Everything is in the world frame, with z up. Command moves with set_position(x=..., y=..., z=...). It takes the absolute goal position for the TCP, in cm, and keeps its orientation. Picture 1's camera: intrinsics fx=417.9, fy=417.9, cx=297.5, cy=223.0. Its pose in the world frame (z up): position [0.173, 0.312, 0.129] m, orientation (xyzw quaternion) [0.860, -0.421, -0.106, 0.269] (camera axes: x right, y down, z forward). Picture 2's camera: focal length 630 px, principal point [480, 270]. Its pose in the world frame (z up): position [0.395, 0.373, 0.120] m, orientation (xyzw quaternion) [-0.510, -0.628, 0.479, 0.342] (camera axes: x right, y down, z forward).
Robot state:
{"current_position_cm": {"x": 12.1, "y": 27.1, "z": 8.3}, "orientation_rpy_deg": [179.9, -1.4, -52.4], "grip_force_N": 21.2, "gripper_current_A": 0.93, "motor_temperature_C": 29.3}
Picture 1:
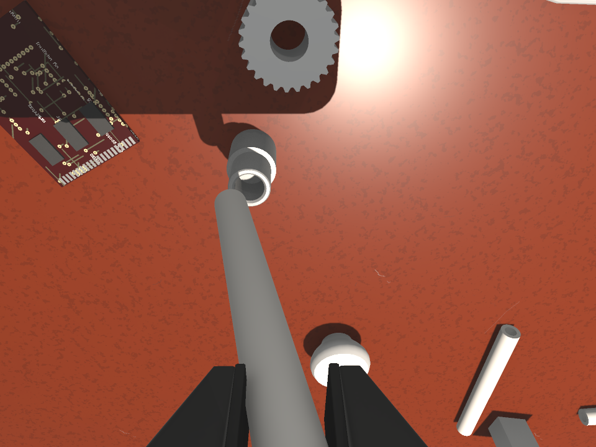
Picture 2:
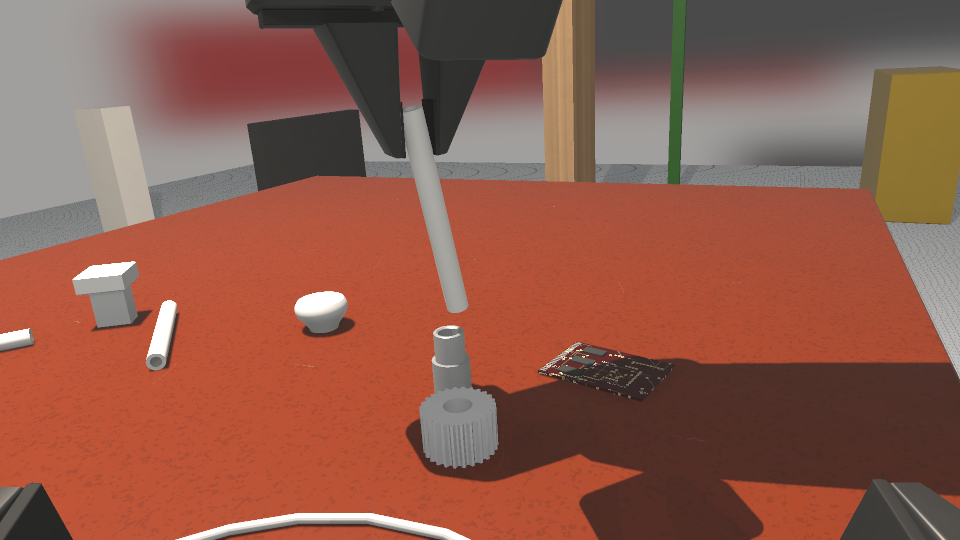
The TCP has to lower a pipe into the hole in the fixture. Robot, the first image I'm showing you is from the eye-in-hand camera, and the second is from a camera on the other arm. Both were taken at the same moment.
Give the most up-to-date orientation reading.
[179.9, -1.4, -52.4]

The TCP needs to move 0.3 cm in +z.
set_position(x=12.1, y=27.1, z=8.6)
